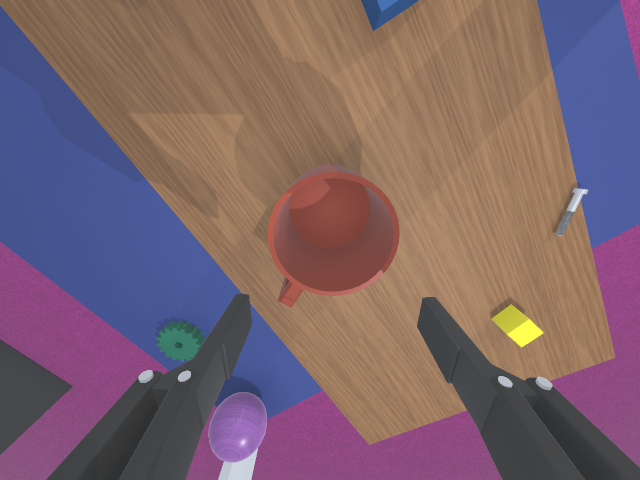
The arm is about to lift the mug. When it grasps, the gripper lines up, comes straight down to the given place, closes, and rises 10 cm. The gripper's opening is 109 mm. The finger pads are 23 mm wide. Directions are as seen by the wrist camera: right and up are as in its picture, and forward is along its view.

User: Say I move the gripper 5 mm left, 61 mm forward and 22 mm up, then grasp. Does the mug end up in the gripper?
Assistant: Yes
